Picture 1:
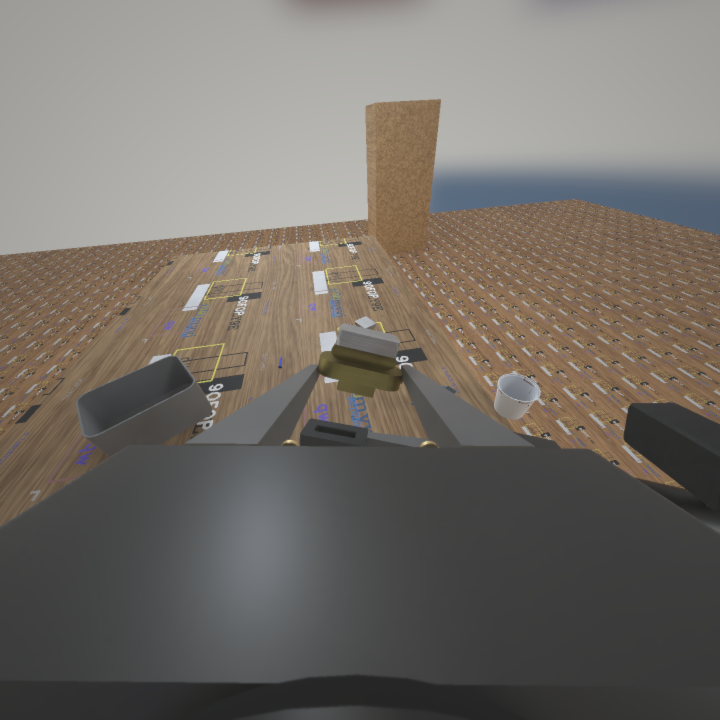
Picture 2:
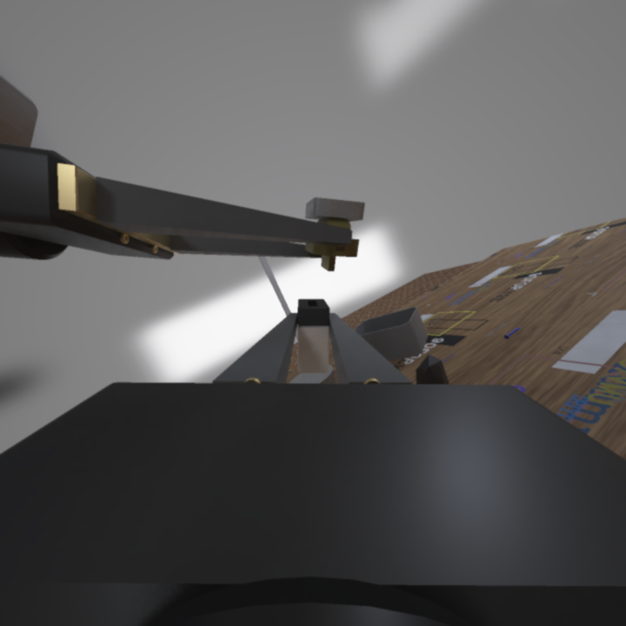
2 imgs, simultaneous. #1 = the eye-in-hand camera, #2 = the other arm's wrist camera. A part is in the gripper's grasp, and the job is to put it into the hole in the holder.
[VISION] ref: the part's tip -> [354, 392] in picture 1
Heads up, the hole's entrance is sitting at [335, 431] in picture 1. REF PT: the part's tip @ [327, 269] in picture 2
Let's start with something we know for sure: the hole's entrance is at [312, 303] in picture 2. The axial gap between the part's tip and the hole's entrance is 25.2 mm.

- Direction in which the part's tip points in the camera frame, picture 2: [-0.07, 0.95, 0.31]
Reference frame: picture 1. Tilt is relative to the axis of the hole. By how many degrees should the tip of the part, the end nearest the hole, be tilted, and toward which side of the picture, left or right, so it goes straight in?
7° to the right
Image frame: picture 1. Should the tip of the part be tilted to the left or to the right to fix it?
The tip should be tilted to the right.
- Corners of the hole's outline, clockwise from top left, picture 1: [317, 425], [356, 432], [354, 437], [314, 430]
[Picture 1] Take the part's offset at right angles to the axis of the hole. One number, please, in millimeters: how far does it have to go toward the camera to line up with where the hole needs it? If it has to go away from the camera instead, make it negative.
+8 mm
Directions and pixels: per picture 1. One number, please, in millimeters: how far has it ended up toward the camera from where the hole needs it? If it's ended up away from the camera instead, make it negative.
-8 mm
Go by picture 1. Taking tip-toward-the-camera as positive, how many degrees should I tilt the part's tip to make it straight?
-3 degrees
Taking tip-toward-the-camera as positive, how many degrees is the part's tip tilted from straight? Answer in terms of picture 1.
3 degrees
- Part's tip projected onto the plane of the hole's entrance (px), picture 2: [326, 305]
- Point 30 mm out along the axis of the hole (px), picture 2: [312, 261]
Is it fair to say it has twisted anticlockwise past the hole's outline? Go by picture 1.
Yes
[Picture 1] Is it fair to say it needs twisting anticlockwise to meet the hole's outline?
No
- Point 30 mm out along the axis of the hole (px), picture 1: [339, 389]
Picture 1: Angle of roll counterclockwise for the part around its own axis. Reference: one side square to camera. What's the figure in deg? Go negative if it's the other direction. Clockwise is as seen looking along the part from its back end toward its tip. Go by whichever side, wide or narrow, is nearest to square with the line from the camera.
+3
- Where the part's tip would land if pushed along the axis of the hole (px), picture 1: [350, 426]
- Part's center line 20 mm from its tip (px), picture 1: [361, 364]
